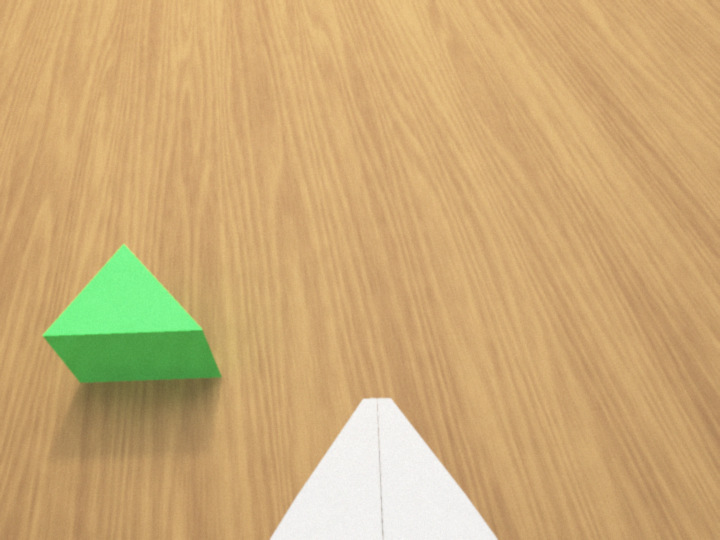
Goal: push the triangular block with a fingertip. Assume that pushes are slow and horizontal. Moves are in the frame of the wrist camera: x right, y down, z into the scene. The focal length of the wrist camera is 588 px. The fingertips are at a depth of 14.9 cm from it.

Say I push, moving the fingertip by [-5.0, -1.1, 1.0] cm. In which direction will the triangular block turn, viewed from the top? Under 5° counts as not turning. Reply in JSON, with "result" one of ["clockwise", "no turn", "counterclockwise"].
{"result": "no turn"}

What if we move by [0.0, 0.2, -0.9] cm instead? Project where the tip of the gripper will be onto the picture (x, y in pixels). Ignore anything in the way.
[378, 421]

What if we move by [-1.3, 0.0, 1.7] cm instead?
[330, 392]

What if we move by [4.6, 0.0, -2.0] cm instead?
[590, 427]
